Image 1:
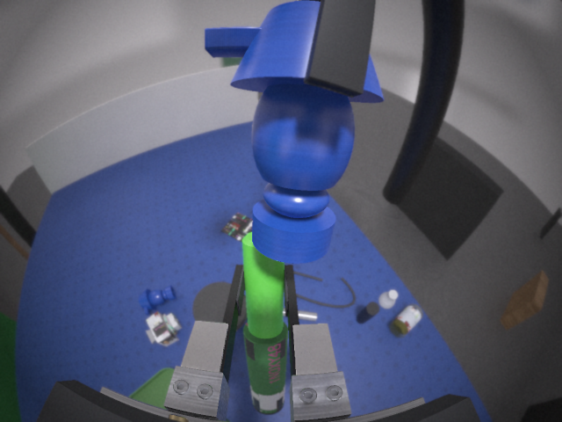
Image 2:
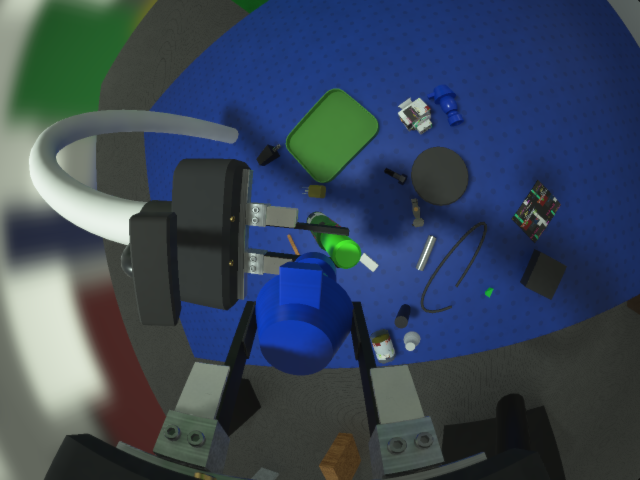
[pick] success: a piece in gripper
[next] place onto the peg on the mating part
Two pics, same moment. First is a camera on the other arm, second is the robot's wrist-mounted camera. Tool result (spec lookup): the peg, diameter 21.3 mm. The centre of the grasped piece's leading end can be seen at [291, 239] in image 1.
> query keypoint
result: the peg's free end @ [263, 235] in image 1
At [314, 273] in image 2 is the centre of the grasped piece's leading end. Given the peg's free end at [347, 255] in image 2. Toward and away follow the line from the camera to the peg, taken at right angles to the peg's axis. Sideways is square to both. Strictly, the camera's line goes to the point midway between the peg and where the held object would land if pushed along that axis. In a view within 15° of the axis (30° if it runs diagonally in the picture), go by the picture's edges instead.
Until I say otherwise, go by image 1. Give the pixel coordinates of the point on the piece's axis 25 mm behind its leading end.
[298, 177]
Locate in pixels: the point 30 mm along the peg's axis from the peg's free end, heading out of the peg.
[262, 174]
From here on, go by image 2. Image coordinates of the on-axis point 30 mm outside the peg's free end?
[360, 269]
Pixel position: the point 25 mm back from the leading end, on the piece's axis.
[310, 289]
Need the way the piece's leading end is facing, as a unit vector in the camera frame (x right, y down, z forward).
[0.09, -0.26, 0.96]
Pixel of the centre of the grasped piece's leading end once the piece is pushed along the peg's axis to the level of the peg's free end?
[312, 269]
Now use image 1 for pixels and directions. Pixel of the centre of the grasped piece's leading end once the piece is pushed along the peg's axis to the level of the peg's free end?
[290, 255]
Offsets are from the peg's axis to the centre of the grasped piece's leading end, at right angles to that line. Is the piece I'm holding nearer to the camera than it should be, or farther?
It's nearer than it should be.
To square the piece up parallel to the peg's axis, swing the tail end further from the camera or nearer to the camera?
further
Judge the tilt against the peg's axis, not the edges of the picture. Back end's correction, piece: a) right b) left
b
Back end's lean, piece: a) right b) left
a
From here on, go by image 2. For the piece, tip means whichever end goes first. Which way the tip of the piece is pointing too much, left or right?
It points too much to the right.
